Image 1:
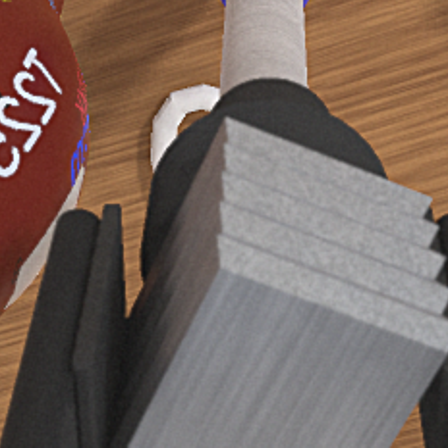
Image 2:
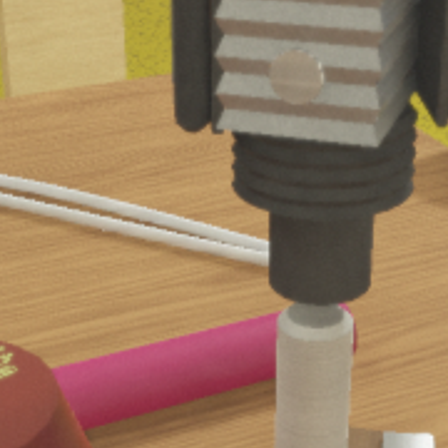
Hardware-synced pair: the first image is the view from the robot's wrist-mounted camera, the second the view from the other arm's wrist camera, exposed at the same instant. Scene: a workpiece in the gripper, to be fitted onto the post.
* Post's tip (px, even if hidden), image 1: [263, 135]
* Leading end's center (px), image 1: [269, 133]
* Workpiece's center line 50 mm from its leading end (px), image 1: [269, 362]
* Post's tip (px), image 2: [315, 313]
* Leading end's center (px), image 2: [319, 282]
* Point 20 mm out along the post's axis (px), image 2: [319, 212]
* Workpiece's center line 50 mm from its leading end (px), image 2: [327, 4]
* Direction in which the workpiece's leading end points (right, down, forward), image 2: [0.01, 0.89, 0.46]
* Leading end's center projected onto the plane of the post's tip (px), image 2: [318, 304]
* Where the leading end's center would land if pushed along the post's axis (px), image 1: [269, 117]

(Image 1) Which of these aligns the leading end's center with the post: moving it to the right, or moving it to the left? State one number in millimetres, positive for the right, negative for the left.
-1.0

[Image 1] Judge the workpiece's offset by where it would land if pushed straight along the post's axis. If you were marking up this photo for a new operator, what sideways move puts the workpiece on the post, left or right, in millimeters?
Left, 1.0 mm

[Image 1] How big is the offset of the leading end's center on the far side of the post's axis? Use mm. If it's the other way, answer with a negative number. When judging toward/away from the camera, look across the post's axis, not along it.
-3.1

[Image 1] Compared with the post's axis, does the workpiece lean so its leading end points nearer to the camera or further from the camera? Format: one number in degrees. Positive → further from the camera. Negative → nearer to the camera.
2

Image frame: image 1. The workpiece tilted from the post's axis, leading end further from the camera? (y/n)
Yes

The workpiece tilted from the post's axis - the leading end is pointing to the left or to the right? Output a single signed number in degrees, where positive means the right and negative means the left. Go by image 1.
0

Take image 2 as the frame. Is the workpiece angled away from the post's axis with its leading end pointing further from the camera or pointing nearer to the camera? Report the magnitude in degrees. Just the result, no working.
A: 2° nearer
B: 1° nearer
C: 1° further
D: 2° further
A

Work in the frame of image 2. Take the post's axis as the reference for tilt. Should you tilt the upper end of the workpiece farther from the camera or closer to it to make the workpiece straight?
closer
